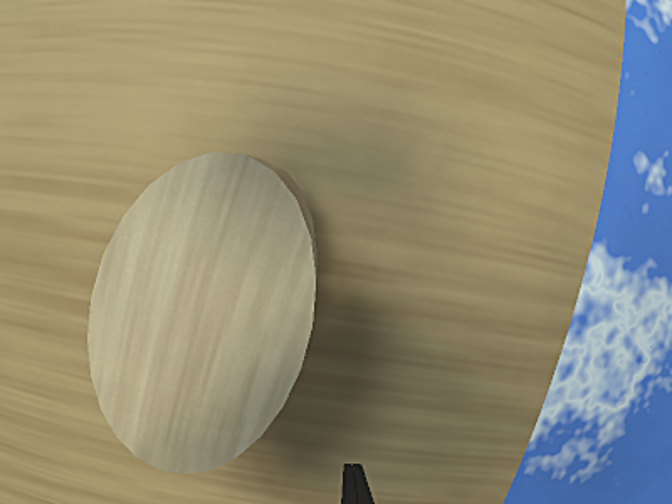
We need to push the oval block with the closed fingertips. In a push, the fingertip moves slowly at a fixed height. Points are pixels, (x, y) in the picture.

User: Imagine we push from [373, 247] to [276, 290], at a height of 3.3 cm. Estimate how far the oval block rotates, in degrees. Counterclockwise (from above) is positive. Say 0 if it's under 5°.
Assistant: 0
